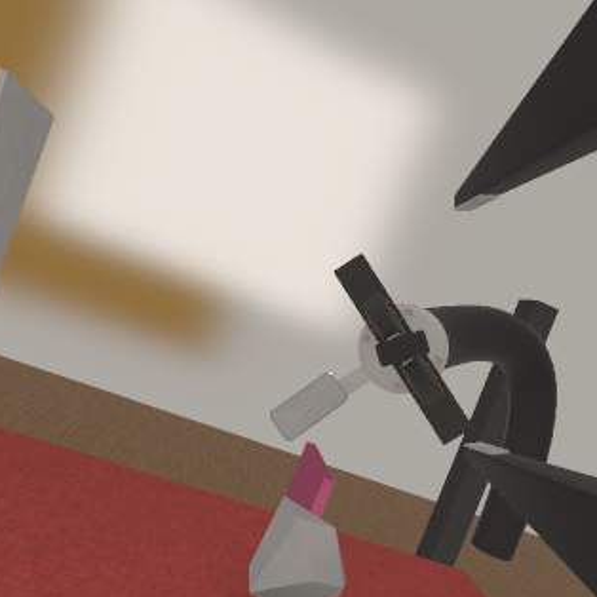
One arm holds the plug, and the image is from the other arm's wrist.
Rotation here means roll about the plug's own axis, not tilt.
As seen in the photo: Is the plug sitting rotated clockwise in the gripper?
Yes

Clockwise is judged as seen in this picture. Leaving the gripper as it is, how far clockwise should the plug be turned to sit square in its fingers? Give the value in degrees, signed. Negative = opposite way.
-15.0
